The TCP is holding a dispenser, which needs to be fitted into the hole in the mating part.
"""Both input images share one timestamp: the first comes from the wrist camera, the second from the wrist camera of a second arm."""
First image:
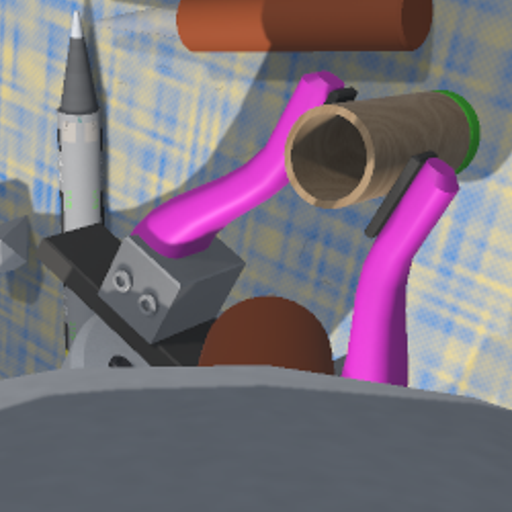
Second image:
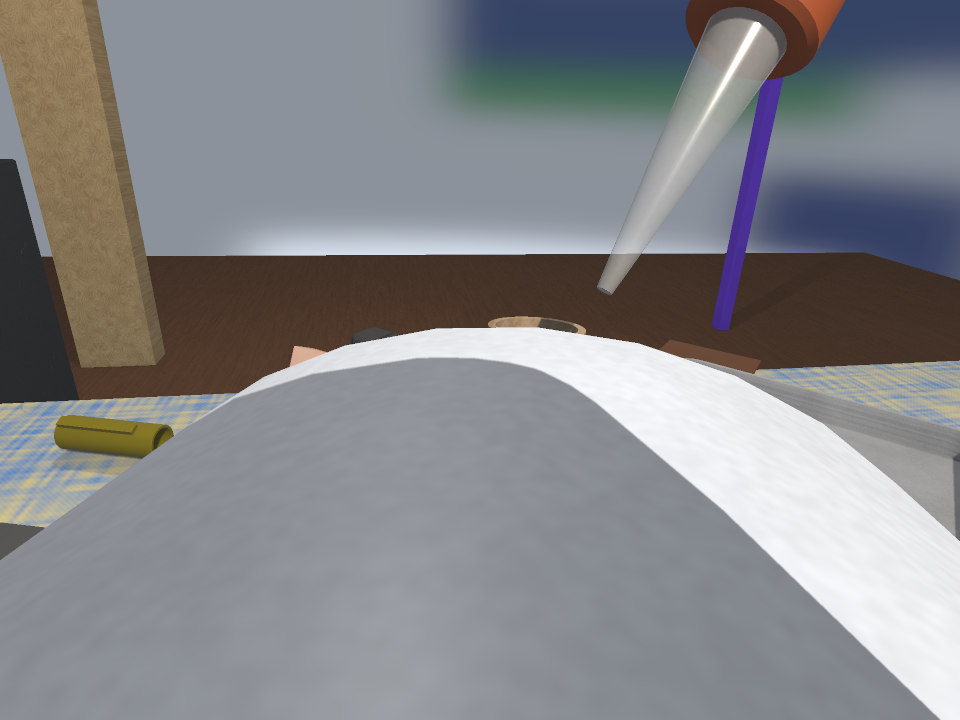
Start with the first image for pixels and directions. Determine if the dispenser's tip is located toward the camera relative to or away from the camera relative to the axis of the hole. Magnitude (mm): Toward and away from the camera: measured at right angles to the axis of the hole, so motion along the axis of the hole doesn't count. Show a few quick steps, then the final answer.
The first image: tip at x=271, y=299, hole at x=328, y=157
The second image: tip at x=604, y=290, hole at x=536, y=326
Let g be the gap along the axis, d the offset away from the first image's camera, and s the offset downward in the first image
s ≈ 21.2 mm
In the first image it looks 13.9 mm out along the axis: 0.49 g + 0.87 d - 0.09 s = 13.9
In the second image it looks 5.7 mm out along the axis: 0.98 g - 0.16 d - 0.13 s = 5.7
Solving: g = 10.6 mm, d = 12.2 mm
=> Away, 12.2 mm

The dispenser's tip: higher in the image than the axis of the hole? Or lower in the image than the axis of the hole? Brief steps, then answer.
Tip at x=271, y=299, hole at x=328, y=157
Gap along the axis ≈ 10.6 mm
Pushed straight in, it lands at x=301, y=288
Its miss has a component of 118.0 px down in the image
Scale that way ≈ 5.57 px/mm
Offset = 118.0 / 5.57 = 21.2 mm
=> Lower

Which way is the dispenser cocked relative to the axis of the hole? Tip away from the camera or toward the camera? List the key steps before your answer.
Tip at x=271, y=299
30 mm back along its center line: x=268, y=339
If it were straight, that would be at x=173, y=334
The difference has a component of 74.9 px toward the camera
At about 5.14 px/mm, that's 74.9 / 5.14 = 14.6 mm
Its rear end leans asin(14.6 / 30) = 29° that way, so its tip points away from the camera
=> Away

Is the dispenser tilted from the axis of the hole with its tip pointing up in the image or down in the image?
Up
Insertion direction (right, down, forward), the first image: [0.59, -0.28, 0.76]
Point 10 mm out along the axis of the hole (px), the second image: x=540, y=272
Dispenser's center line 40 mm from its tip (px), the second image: x=742, y=44
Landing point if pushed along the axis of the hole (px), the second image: x=596, y=363

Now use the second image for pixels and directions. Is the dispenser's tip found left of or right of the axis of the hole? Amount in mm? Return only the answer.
Right, 10.1 mm

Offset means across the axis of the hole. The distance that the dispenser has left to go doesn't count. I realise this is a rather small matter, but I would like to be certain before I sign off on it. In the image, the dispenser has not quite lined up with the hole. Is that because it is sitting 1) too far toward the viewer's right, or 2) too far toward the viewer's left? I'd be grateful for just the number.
1
